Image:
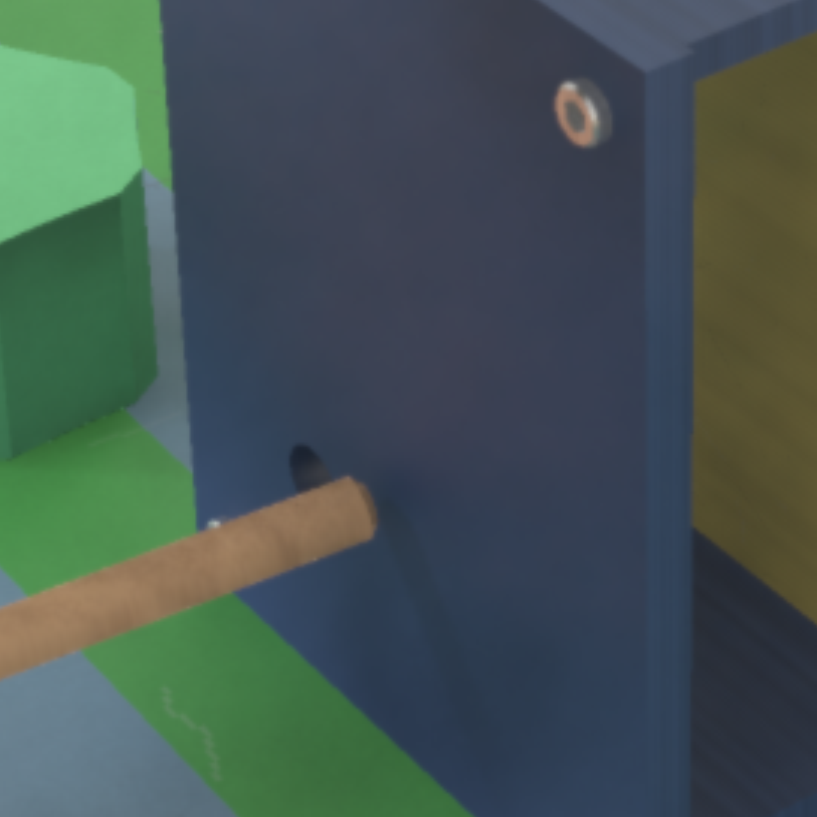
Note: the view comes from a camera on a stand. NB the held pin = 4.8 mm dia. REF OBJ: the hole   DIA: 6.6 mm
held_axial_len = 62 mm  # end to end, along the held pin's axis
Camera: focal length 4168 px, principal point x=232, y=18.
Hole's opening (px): x=314, y=485
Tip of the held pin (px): x=368, y=504

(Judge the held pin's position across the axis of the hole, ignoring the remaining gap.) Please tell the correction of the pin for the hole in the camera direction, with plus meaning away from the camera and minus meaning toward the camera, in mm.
+10 mm

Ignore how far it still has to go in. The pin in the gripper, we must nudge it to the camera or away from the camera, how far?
Away from the camera, 10 mm.
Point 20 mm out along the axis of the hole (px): x=87, y=587

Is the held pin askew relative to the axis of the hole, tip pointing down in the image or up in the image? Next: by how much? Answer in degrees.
Down, 3.5°

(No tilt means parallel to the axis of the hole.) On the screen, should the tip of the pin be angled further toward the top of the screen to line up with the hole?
Yes
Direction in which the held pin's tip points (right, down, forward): [0.92, -0.32, 0.25]
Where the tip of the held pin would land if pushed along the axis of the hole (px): x=385, y=496

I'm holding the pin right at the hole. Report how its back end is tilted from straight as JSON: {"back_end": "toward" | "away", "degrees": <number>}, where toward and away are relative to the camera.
{"back_end": "away", "degrees": 11.9}

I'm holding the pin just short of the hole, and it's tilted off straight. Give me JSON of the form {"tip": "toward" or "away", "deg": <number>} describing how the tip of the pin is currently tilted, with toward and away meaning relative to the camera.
{"tip": "toward", "deg": 11.9}
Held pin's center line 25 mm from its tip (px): x=49, y=625
